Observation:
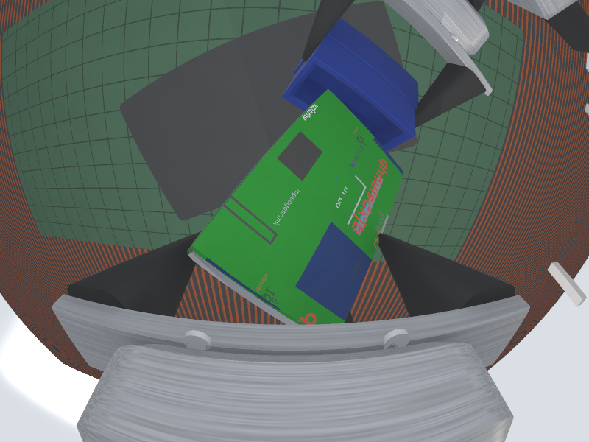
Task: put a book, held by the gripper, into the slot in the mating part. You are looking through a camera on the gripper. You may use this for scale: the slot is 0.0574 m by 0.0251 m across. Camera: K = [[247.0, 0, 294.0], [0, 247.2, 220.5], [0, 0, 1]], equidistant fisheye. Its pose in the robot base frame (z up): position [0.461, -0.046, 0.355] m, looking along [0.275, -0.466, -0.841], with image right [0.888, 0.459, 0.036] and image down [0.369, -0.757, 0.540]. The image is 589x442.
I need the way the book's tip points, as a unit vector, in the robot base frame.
[0.27, 0.58, -0.77]
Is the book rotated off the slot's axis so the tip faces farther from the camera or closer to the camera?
farther
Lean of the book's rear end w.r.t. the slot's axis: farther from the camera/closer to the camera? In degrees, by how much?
closer, 8°
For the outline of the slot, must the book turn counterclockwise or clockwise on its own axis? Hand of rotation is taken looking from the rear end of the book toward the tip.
counterclockwise
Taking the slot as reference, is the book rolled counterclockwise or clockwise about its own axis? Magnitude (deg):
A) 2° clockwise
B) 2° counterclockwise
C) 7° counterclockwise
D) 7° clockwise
A
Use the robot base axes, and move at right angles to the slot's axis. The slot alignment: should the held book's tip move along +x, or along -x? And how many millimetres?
-x, 7.9 mm
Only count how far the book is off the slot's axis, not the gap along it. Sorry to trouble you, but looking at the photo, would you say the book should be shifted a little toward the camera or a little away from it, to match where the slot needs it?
toward
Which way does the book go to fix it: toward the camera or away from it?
Toward the camera, 6.1 mm.
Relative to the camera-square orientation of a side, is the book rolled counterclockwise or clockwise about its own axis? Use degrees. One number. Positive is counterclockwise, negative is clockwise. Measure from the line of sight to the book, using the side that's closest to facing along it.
-21
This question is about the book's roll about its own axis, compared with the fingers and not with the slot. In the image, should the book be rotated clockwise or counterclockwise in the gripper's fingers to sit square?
counterclockwise
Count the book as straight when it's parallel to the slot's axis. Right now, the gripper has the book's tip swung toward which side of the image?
Right
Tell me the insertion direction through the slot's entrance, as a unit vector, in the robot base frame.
[0.05, 0.65, -0.76]
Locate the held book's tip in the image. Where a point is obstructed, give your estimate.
[353, 140]
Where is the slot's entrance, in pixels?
[348, 114]
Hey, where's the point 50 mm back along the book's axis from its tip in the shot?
[310, 212]
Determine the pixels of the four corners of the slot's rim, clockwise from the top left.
[315, 67], [403, 135], [372, 153], [291, 97]
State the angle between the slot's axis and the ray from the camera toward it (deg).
42°
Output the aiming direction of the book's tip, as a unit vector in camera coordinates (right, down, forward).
[0.48, -0.76, 0.45]
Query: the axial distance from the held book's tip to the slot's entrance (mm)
11.5 mm
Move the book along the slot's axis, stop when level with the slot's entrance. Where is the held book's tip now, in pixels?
[357, 125]
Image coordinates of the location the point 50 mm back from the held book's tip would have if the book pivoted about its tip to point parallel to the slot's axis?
[329, 228]
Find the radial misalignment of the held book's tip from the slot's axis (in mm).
8.6 mm
